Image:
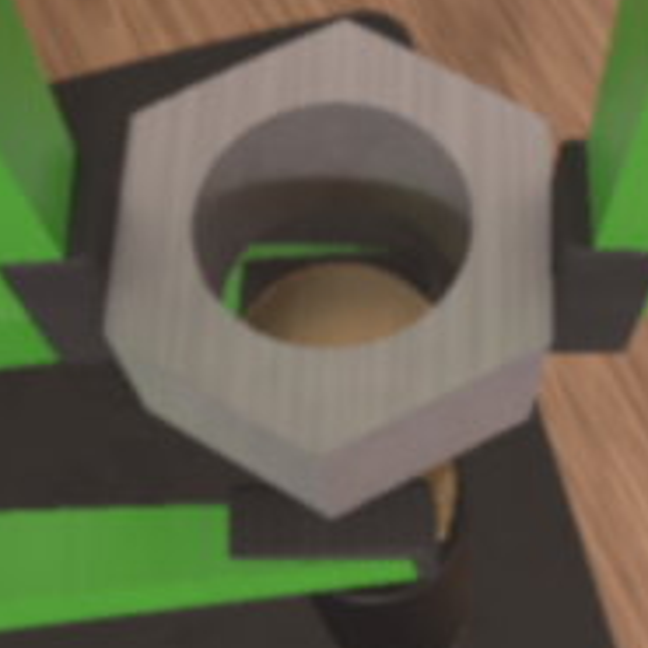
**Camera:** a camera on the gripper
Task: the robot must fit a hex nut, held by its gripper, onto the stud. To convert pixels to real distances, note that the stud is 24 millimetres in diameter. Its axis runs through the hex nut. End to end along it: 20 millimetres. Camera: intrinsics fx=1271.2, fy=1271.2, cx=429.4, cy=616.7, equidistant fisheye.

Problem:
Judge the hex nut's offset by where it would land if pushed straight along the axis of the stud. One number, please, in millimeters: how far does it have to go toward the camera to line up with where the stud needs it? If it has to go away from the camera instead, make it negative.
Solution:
+4 mm

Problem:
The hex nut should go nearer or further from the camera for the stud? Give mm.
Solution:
Nearer, 4 mm.

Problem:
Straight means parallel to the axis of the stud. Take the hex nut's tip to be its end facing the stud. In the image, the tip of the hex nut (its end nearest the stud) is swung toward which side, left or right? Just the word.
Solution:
left

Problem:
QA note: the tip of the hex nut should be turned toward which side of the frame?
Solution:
Right

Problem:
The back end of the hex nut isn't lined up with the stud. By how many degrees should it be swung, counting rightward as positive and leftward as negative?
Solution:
-2°

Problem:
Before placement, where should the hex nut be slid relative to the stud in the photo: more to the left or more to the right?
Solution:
It should be slid more to the left.

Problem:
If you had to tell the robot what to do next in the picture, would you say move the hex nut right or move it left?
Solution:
I'd say move it left.

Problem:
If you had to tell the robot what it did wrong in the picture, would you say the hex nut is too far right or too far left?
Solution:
I'd say it's too far right.
